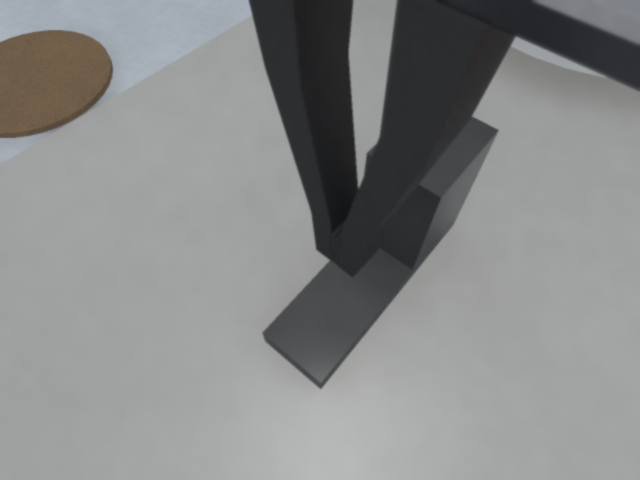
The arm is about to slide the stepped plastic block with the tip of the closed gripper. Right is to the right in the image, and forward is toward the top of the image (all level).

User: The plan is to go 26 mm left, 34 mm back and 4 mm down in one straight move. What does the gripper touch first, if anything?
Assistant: Nothing
